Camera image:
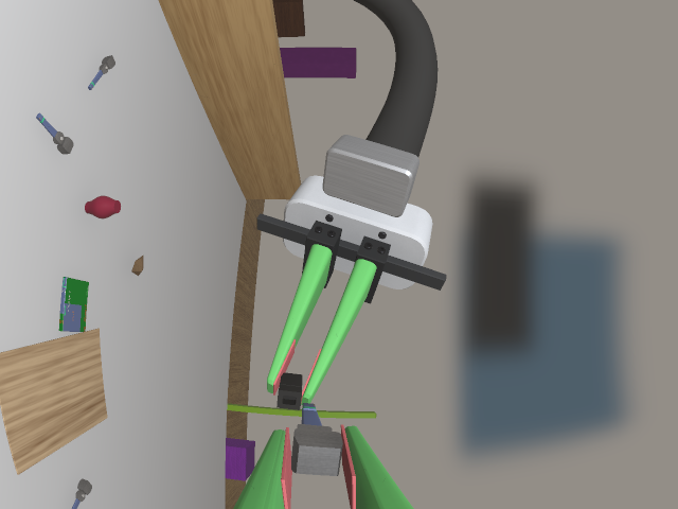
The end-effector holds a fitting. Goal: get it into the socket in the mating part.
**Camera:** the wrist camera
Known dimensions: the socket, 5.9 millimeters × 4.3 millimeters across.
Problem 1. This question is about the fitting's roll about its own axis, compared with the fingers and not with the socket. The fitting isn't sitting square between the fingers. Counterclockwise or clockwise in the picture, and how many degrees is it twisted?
Clockwise, 9°
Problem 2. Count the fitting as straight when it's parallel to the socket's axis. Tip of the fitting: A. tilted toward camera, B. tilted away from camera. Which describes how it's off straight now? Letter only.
B
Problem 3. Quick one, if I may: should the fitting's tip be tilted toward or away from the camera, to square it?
Toward
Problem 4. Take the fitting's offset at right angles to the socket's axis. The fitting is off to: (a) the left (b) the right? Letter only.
b
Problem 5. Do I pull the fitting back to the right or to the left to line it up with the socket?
left
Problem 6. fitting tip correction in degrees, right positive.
2
